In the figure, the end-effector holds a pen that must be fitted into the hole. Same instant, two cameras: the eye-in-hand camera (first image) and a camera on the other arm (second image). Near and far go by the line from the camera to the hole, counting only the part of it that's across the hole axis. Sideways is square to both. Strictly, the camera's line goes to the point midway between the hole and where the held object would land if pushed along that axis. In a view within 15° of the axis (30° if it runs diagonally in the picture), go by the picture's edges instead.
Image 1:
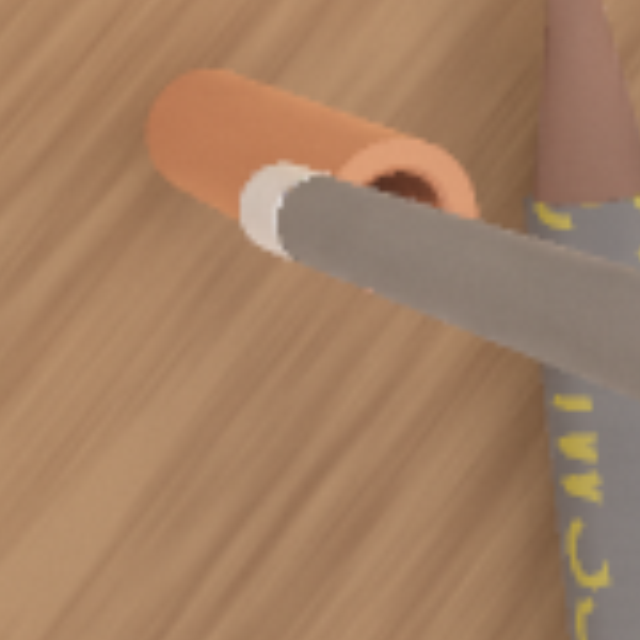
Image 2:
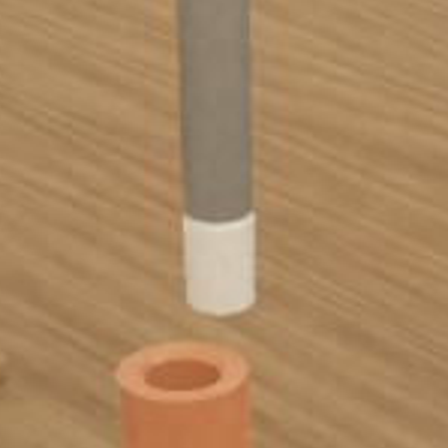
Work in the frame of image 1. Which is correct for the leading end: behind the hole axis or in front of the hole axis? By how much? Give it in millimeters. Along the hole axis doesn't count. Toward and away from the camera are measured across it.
In front, 12.1 mm

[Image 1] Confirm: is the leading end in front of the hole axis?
Yes

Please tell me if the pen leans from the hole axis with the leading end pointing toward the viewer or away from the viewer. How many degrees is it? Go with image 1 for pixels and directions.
Toward, 1 degree

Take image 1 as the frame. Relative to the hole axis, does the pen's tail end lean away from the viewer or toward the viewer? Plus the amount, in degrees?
Away, 1 degree

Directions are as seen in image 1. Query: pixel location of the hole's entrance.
(400, 218)

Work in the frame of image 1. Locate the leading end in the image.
(278, 206)

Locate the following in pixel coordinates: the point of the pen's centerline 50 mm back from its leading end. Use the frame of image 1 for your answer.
(462, 271)

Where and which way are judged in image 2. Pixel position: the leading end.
(220, 304)

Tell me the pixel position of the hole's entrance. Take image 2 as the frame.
(182, 371)

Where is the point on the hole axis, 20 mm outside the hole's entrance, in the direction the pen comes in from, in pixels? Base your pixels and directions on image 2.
(174, 215)

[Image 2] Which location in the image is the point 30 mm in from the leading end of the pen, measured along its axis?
(214, 76)

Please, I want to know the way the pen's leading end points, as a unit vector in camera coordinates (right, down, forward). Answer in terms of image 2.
[-0.08, 0.86, 0.51]

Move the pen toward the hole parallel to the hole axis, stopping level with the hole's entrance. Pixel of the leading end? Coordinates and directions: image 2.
(221, 324)

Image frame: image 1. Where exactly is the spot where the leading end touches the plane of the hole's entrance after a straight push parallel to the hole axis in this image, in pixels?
(271, 202)

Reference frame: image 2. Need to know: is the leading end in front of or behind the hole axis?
Behind

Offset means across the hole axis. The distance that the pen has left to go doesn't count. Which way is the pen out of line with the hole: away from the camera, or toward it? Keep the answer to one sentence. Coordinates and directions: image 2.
It is out of line away from the camera.
